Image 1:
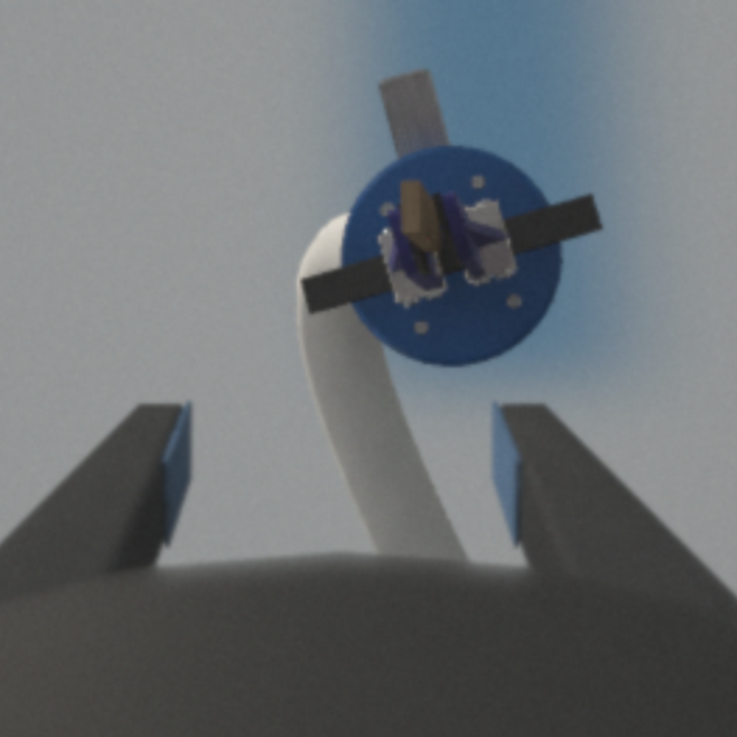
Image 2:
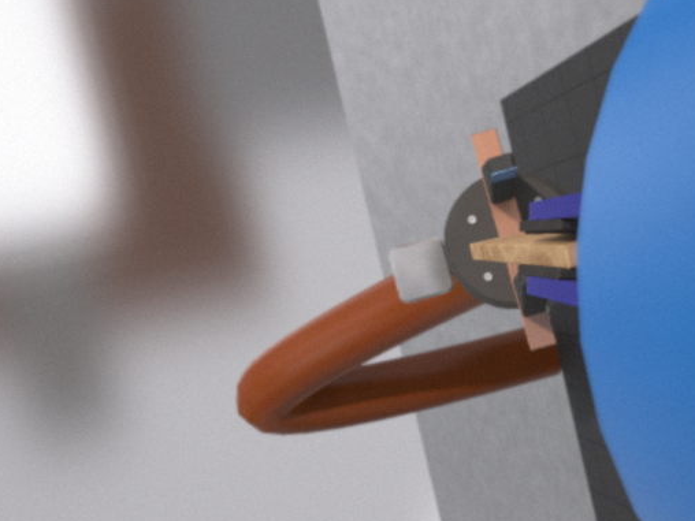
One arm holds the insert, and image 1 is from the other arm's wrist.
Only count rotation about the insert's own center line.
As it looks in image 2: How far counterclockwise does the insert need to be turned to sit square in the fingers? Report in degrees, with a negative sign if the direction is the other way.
-13.9
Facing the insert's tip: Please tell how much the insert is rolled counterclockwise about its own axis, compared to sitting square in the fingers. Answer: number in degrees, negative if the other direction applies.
-13.9
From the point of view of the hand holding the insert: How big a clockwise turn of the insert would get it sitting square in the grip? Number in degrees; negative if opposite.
13.9
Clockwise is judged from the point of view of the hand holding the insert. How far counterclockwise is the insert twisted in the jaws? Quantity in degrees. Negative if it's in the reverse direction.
13.9
